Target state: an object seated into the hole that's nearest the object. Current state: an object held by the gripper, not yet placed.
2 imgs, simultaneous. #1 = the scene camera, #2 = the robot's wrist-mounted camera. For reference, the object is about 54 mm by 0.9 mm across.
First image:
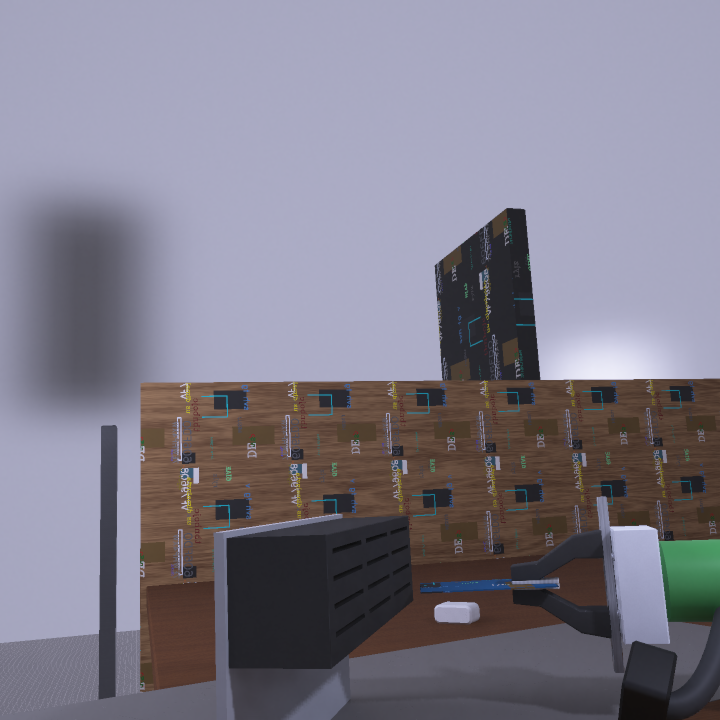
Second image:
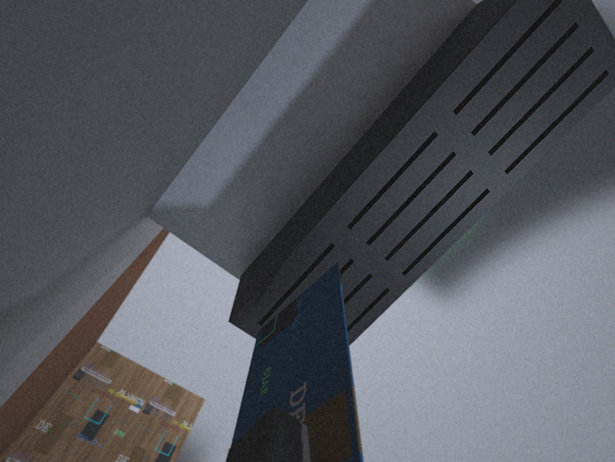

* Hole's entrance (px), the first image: (402, 588)
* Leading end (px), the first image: (420, 588)
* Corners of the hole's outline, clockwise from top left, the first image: (393, 592), (410, 581), (410, 585), (394, 596)
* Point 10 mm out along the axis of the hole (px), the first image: (417, 588)
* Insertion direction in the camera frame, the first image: [-0.97, 0.09, 0.24]
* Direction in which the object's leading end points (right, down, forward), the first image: [-1.00, 0.07, 0.06]
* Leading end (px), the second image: (295, 299)
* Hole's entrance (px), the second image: (295, 285)
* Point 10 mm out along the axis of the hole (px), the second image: (296, 296)
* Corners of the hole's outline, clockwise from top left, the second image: (331, 242), (335, 245), (261, 325), (257, 323)
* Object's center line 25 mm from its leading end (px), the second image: (291, 343)
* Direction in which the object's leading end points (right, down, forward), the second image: [0.03, -0.45, 0.89]
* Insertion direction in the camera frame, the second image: [-0.09, -0.31, 0.95]
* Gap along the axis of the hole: 11.8 mm
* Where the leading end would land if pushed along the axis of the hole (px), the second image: (294, 286)
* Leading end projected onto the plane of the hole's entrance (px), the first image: (402, 588)

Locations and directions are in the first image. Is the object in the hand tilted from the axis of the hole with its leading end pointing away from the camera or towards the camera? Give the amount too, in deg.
10° towards

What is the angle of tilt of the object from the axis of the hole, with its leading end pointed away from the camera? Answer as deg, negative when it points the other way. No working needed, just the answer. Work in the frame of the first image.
-10

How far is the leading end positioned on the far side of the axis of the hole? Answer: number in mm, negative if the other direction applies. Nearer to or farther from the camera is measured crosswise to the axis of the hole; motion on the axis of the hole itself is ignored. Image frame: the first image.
0.7

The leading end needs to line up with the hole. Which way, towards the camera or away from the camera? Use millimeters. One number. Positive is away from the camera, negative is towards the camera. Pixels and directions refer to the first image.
-0.7
